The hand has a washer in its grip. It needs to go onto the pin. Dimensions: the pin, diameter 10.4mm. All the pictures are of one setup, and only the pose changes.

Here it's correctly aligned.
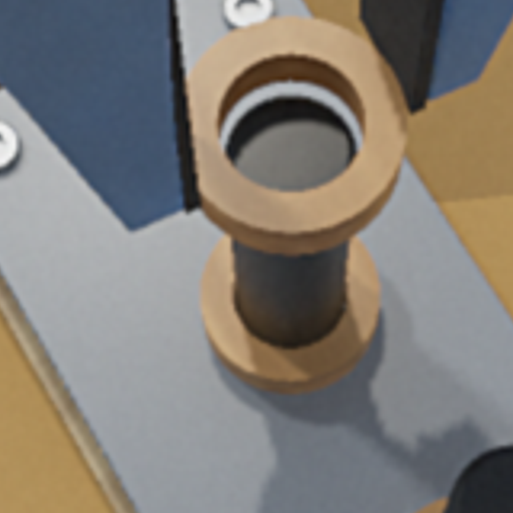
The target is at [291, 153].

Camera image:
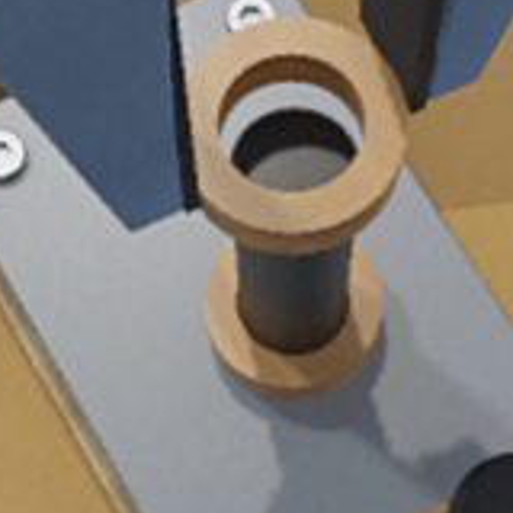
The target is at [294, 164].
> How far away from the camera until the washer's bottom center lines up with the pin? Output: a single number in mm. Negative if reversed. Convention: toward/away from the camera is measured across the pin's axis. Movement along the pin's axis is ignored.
0

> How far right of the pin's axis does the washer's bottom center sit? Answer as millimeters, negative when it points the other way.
0

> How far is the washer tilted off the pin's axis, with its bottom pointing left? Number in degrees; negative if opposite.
0

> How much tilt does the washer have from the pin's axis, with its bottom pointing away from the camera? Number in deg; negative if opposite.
0
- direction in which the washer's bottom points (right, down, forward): [0.00, 0.33, 0.94]

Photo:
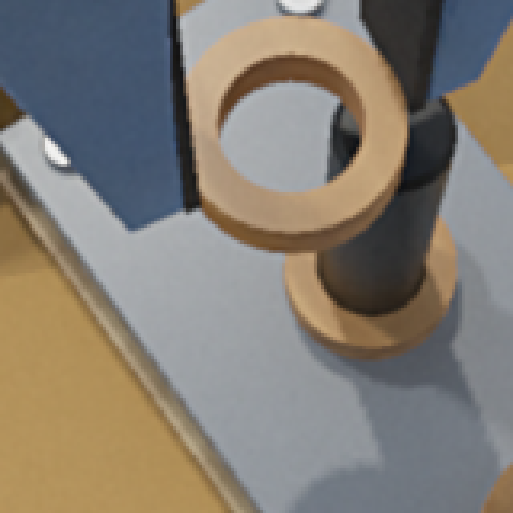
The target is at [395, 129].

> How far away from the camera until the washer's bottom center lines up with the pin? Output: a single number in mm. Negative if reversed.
5

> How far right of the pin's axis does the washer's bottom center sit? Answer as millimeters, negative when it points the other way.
-8

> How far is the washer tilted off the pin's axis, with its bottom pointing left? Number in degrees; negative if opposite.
-1

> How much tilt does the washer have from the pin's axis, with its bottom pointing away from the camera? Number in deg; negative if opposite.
-1
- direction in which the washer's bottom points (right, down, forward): [0.00, 0.34, 0.94]

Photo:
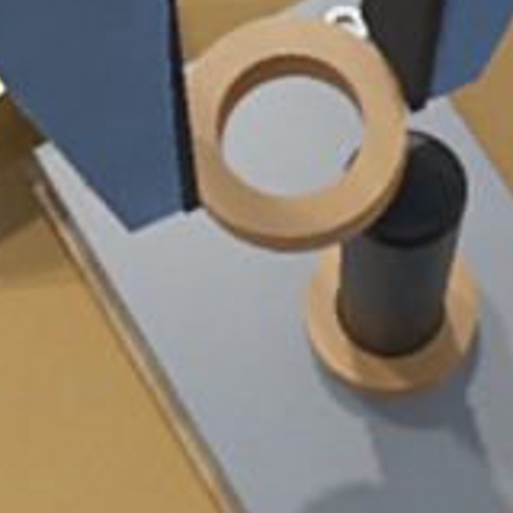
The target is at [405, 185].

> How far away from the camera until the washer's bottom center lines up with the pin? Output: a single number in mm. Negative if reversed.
0

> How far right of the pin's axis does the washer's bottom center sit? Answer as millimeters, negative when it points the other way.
-9

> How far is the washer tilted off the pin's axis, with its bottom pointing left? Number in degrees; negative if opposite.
-2

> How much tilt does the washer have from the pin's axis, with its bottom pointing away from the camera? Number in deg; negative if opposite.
3
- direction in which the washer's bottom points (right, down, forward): [0.06, 0.26, 0.96]

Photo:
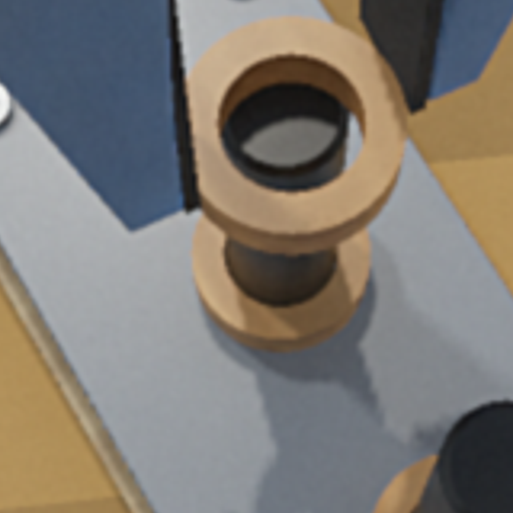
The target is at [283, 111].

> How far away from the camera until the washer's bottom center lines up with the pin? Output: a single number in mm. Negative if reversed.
3

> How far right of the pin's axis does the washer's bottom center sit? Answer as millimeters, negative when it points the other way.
1

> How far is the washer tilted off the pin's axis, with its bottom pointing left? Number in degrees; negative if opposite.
0

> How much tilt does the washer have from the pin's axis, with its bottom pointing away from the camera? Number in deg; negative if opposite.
0
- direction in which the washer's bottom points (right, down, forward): [-0.01, 0.32, 0.95]

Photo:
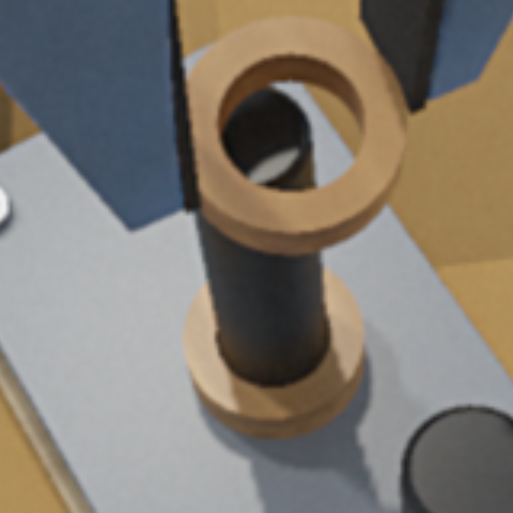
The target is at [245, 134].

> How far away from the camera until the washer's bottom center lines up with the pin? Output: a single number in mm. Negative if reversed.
3

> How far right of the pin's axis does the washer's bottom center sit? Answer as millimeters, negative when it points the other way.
3

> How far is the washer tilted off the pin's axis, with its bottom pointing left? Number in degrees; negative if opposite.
2

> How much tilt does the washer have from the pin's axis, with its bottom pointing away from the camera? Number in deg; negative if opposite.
9
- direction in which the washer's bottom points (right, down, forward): [0.00, 0.34, 0.94]

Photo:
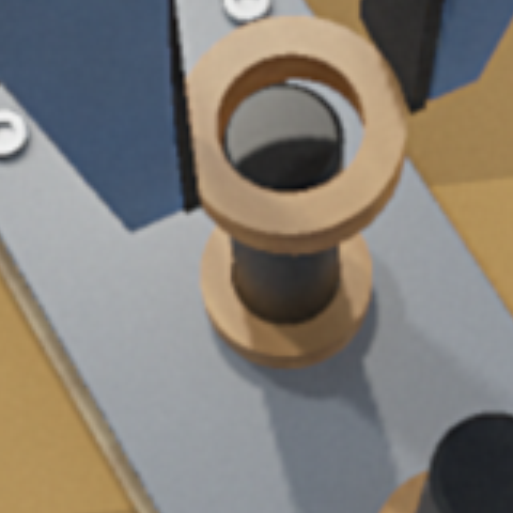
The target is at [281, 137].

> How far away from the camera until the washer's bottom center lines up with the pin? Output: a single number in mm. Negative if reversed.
4

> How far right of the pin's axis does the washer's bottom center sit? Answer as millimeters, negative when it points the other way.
1

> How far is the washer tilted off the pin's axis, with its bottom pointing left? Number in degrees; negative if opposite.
-3

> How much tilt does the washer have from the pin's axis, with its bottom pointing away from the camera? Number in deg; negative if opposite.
1
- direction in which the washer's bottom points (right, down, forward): [0.05, 0.31, 0.95]

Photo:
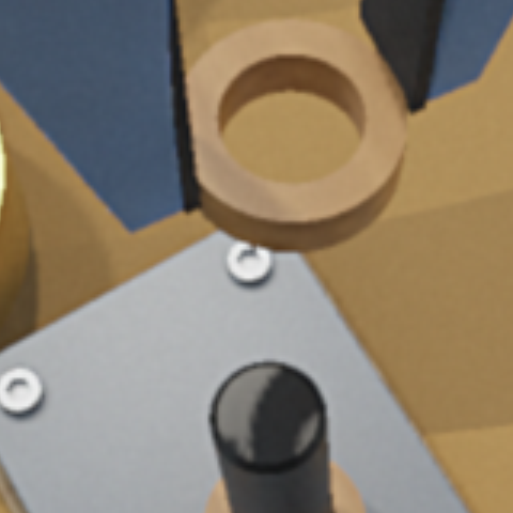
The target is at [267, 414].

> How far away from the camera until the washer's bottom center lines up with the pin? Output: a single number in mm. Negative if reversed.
-11

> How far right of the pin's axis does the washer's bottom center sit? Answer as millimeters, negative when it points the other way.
4

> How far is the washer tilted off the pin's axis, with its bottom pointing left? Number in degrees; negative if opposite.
3

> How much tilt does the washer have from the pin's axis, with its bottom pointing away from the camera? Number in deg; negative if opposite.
-3
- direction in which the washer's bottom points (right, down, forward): [-0.01, 0.46, 0.89]
